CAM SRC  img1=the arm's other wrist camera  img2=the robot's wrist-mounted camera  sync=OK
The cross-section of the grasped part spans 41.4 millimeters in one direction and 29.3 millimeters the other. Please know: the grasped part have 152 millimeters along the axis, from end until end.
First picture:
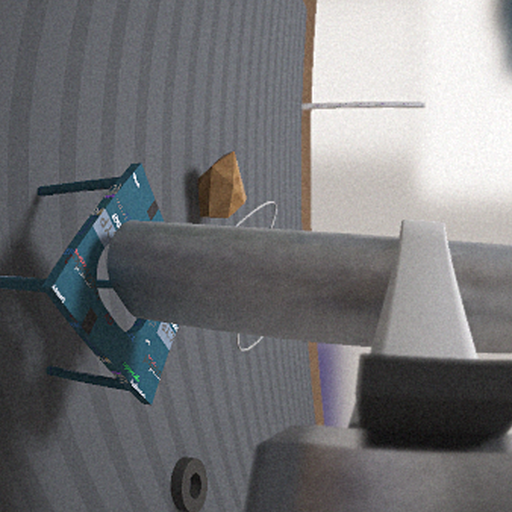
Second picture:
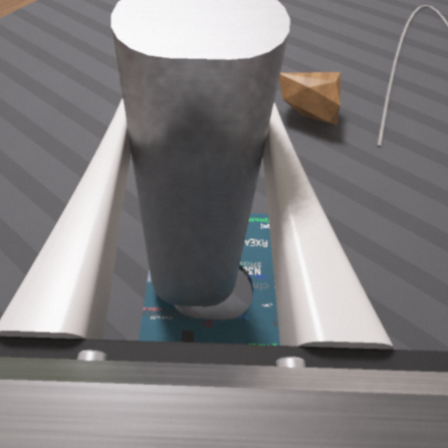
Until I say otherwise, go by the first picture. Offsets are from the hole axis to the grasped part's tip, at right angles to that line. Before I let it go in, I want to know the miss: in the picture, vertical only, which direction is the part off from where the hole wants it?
Up
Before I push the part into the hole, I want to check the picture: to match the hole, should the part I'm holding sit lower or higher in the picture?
lower
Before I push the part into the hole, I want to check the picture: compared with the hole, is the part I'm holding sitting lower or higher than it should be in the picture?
higher
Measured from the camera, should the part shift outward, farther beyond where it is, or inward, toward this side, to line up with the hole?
Outward
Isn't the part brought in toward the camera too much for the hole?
Yes
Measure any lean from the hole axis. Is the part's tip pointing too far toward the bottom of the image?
No
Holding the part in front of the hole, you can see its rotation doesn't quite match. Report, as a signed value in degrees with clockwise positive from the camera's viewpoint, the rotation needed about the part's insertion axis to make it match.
+2.4 degrees
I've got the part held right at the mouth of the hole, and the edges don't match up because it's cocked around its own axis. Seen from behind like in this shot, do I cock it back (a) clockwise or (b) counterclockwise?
a
